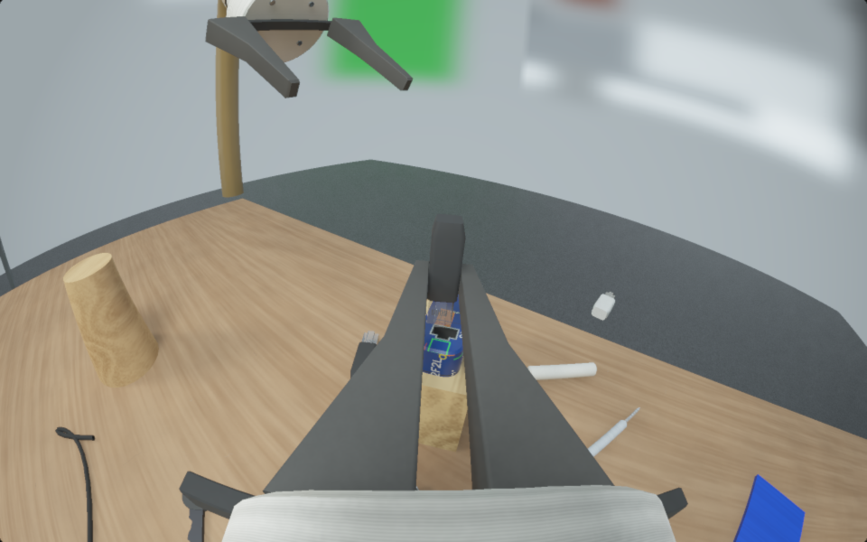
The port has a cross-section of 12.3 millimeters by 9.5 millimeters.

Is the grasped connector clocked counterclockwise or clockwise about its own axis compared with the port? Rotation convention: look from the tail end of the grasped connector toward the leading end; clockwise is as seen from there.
counterclockwise

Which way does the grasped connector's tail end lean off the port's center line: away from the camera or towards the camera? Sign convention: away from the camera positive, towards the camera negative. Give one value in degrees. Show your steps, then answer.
Leading end at (438, 320)
50 mm back along its center line: (449, 221)
If it were straight, that would be at (449, 221)
The difference has a component of 0.0 px away from the camera
At about 0.77 px/mm, that's 0.0 / 0.77 = 0.0 mm
Its tail end leans asin(0.0 / 50) = 0° that way
=> 0
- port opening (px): (444, 331)
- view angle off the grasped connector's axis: 54 deg
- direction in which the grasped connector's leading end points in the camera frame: [-0.08, 0.88, 0.46]
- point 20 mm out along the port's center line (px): (449, 298)

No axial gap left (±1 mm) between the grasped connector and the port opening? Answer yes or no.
no
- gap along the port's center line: 7.0 mm
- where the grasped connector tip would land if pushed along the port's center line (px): (437, 331)
